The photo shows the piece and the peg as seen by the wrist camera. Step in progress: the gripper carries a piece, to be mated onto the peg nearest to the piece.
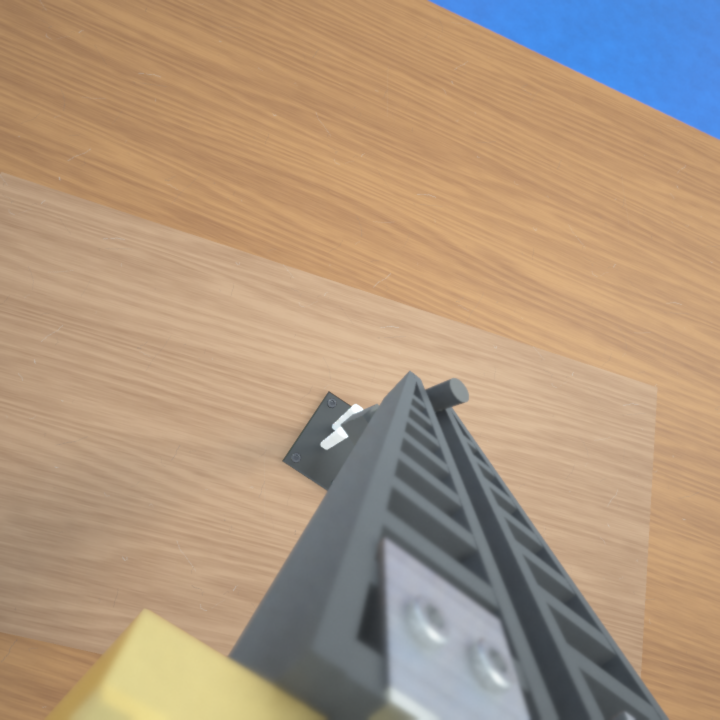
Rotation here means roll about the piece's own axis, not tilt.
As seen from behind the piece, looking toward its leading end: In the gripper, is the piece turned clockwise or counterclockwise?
Clockwise
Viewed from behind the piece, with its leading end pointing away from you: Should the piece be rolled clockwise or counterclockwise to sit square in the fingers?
Counterclockwise
